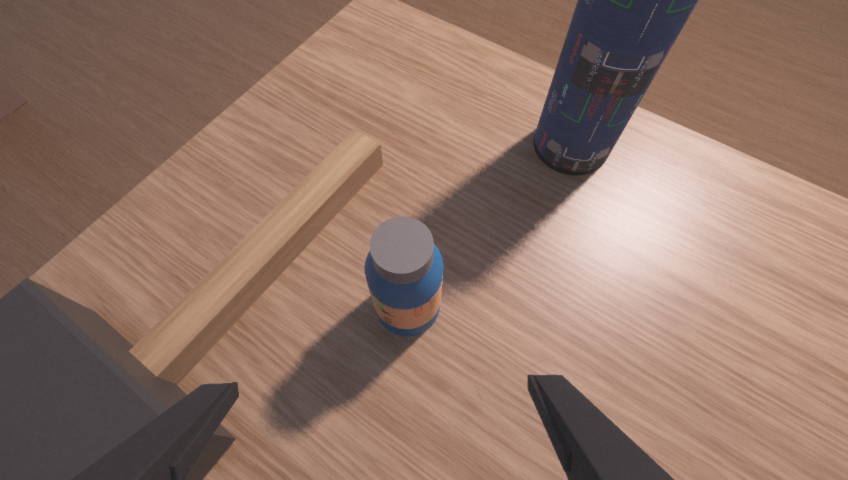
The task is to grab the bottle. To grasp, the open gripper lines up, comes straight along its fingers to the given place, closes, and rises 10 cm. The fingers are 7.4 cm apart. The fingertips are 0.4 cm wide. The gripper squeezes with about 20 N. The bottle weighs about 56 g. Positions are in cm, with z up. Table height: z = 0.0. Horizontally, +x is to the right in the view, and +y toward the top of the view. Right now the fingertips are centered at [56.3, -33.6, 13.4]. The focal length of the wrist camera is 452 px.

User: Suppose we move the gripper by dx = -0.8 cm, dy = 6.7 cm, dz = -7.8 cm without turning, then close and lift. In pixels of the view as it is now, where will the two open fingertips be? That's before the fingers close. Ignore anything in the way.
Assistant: [308, 271] and [463, 267]

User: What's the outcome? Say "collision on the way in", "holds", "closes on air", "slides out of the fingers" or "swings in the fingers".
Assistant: holds
